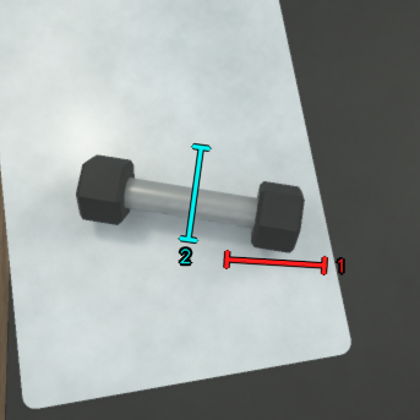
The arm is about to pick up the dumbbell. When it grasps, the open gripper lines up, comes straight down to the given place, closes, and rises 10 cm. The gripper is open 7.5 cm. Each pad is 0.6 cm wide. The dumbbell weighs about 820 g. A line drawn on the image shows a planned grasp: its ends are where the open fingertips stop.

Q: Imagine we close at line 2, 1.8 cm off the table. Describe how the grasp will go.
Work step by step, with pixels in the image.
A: Open fingertips: [188, 239] and [201, 147]
Way in: clear.
The fingers overlap it by 1.6 cm from their tips.
Width at the pads: 2.3 cm
Once gripped, the pads press on it head-on.
Weight: about 820 g
Center of mass: [191, 202], 0.1 cm horizontally from the middle of where it's gripped
The pads can hold that.
Answer: It's held firmly, and lifts cleanly.
